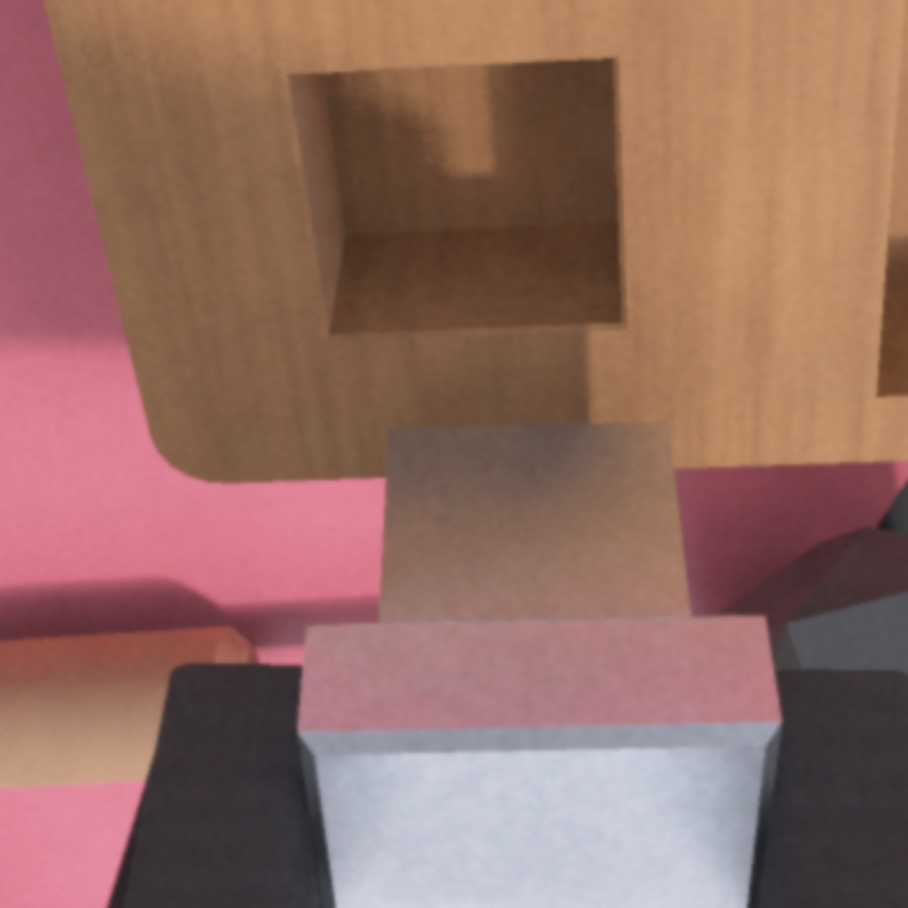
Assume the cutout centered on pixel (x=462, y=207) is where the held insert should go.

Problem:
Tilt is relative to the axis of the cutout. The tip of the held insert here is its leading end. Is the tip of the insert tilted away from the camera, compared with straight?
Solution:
No
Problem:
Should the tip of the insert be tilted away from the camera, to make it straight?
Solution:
Yes
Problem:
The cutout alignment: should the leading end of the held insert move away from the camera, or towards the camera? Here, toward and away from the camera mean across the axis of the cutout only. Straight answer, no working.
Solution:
towards
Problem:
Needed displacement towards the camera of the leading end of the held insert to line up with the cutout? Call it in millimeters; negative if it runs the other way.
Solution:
23.3
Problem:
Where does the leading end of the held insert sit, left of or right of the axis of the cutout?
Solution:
right
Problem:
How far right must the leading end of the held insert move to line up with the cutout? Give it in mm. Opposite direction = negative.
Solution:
-6.1
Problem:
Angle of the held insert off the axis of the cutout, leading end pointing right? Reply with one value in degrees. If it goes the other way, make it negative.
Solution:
-2
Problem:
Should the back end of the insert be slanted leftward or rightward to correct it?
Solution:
It should be slanted leftward.
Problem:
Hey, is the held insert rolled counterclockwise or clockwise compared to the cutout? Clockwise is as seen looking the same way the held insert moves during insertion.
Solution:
clockwise
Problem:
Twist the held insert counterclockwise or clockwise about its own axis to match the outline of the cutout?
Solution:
counterclockwise
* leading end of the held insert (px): [529, 523]
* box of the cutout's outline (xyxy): [286, 60, 622, 337]
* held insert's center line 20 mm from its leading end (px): [536, 731]
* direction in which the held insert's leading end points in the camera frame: [0.00, -0.67, 0.74]
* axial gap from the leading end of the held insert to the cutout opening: 7.9 mm
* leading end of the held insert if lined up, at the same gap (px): [457, 269]
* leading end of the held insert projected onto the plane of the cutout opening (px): [530, 456]
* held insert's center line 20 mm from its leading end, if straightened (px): [525, 721]
